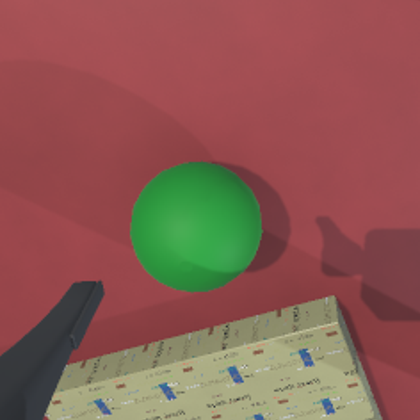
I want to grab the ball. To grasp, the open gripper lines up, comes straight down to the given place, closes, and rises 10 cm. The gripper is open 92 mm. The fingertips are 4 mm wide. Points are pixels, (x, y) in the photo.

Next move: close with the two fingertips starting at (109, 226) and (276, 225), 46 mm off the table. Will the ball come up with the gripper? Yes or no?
Yes
